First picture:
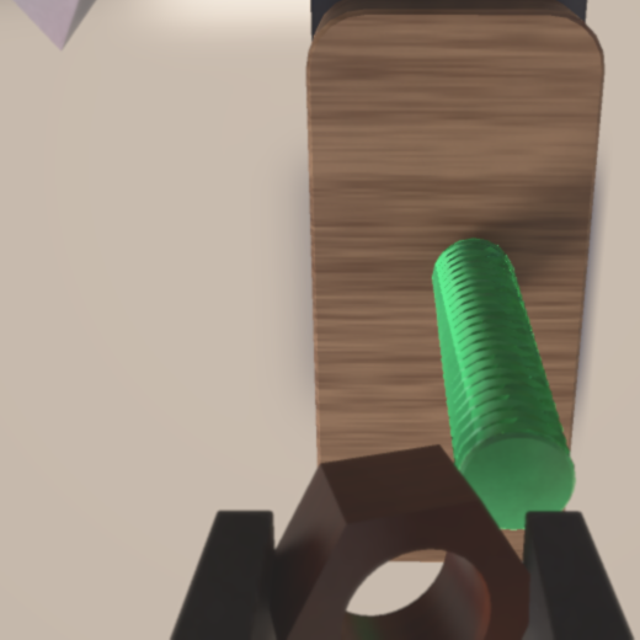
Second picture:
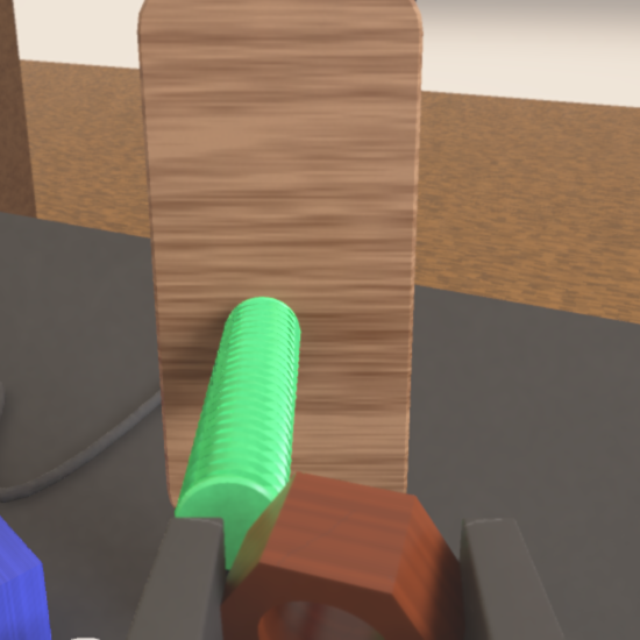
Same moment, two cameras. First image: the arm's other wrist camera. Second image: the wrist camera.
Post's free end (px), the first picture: [517, 484]
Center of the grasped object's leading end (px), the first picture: [382, 551]
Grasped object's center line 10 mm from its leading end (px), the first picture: [407, 602]
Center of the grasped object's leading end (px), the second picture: [356, 553]
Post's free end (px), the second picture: [229, 526]
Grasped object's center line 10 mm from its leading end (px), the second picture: [335, 623]
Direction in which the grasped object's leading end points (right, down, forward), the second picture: [0.28, -0.46, 0.85]
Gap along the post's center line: 0.0084 m
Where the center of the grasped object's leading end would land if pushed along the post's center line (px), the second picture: [354, 509]
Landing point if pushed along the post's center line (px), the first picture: [382, 502]
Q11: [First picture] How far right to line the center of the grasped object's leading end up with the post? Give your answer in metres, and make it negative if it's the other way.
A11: 0.0176
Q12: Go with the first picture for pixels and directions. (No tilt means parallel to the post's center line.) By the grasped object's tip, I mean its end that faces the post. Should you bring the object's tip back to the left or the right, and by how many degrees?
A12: The right, 17.1°
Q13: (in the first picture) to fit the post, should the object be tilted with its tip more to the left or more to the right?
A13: right
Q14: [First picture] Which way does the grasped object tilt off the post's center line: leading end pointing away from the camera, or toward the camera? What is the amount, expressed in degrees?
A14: Away, 9.3°
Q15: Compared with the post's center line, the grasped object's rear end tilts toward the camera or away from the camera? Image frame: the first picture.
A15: Toward
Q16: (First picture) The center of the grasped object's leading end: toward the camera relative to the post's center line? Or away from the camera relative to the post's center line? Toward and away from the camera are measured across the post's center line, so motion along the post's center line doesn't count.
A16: Away
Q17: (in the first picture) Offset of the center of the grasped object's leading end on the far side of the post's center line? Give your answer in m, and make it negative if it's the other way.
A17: 0.0010
